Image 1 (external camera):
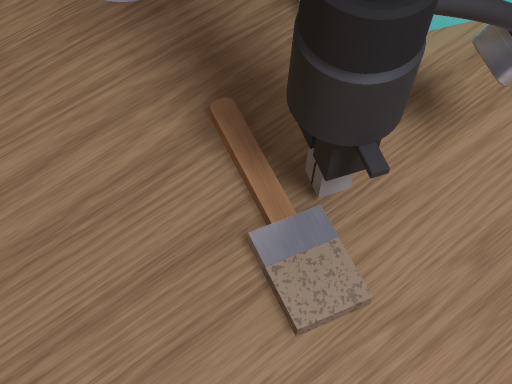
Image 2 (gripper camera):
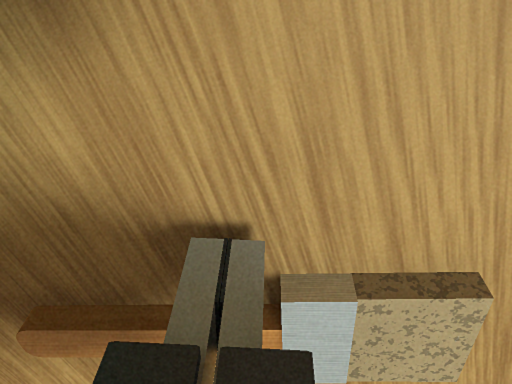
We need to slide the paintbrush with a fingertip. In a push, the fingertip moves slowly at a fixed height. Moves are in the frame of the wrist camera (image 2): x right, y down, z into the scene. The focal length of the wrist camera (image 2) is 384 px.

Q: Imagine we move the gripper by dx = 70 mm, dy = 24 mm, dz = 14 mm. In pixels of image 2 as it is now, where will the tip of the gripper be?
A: (422, 322)

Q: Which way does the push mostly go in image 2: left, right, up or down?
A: right

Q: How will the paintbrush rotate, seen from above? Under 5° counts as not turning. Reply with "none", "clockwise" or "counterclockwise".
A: clockwise
